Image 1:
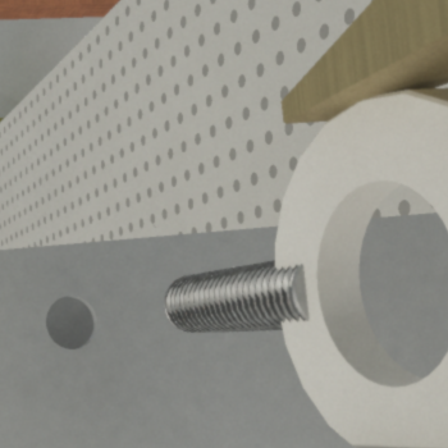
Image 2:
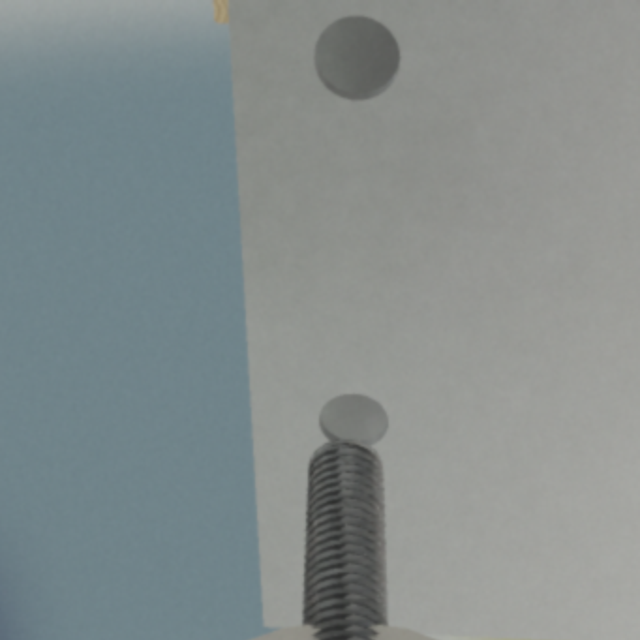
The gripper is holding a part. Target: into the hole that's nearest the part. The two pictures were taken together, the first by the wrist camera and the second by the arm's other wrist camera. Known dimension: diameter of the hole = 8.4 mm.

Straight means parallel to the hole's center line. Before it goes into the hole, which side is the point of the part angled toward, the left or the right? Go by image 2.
It's angled toward the left.
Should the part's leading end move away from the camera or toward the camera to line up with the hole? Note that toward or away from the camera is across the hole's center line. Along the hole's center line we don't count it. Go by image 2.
Away
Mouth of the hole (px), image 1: (71, 322)
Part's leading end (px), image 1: (189, 304)
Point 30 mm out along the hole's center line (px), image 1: (156, 301)
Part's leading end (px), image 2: (345, 466)
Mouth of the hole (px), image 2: (353, 421)
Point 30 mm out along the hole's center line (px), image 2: (337, 602)
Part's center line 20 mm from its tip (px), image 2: (345, 606)
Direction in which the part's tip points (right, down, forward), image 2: [0.00, -0.69, 0.73]
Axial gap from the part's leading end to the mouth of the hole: 20 mm
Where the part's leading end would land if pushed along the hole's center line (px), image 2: (356, 355)
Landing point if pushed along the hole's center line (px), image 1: (129, 317)
